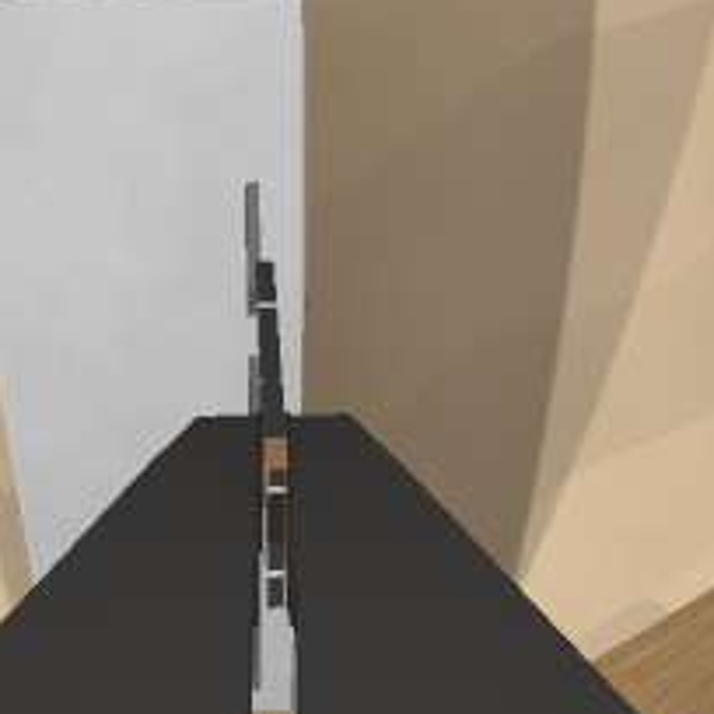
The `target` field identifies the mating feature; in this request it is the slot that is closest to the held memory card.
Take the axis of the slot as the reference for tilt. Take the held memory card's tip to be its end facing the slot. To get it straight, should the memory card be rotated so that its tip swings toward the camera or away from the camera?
Away from the camera
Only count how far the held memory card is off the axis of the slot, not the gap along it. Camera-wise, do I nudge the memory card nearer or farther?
farther
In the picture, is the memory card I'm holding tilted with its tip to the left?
Yes
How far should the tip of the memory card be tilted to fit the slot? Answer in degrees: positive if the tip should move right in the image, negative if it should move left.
+2°
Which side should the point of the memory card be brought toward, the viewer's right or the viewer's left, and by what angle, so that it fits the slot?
The viewer's right, 2°
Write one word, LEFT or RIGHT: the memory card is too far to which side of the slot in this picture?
RIGHT
